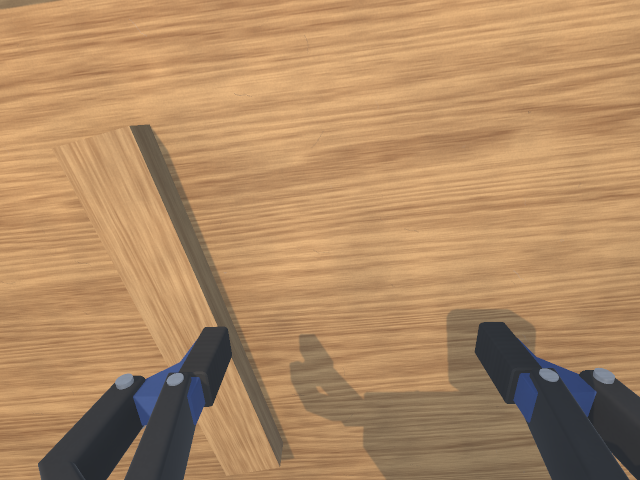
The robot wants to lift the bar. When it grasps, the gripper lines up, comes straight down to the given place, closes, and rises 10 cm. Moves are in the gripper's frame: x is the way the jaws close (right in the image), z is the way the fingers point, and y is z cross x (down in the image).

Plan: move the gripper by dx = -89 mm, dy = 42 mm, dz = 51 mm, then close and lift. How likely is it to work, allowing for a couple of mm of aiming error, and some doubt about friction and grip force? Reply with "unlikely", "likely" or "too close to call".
likely

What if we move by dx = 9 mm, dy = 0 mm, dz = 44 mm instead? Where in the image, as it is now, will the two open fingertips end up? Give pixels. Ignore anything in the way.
[272, 283] and [457, 279]

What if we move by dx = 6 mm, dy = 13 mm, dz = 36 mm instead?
[266, 315] and [453, 311]

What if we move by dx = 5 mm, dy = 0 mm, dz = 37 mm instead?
[261, 291] and [453, 287]
